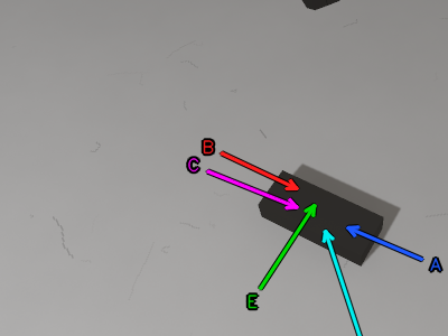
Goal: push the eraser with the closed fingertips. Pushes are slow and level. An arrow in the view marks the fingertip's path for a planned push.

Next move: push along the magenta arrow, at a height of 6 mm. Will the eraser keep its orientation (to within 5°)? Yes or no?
Yes
